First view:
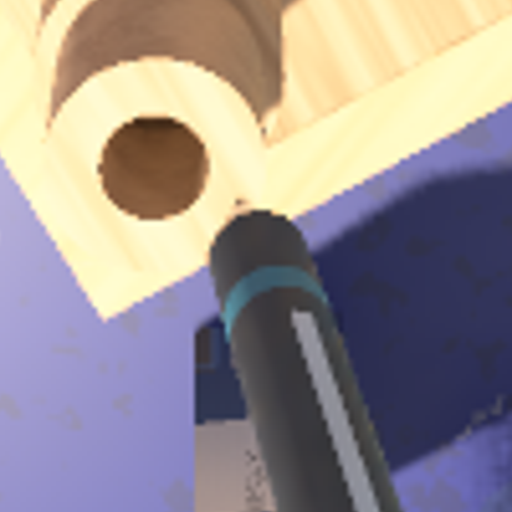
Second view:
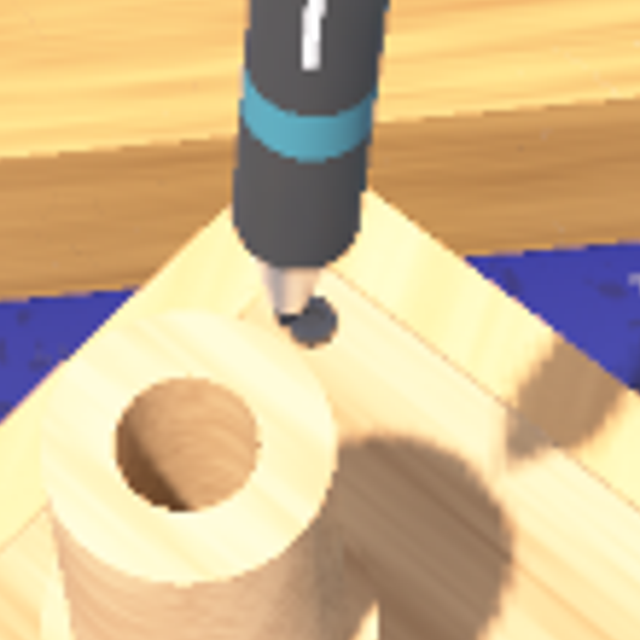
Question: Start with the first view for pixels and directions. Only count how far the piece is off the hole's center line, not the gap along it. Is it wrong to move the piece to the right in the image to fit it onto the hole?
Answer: Yes
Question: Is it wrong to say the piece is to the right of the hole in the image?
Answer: No
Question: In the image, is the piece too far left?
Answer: No
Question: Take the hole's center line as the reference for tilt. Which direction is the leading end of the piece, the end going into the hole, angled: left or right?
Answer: left
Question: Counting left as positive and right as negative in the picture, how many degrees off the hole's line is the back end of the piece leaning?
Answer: -5.9°
